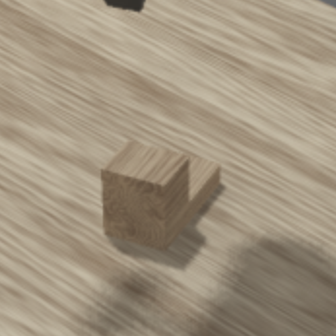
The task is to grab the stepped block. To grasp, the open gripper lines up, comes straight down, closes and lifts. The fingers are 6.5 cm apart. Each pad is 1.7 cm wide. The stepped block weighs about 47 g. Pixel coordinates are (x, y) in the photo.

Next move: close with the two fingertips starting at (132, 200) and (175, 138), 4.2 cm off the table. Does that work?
Yes
